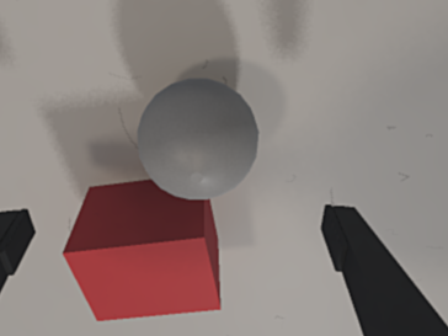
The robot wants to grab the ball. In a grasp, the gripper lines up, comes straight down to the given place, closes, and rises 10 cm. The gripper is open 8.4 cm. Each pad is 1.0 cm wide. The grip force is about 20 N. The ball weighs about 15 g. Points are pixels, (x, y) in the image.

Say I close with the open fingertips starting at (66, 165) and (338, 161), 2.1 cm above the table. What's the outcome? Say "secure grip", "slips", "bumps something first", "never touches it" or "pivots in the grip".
secure grip
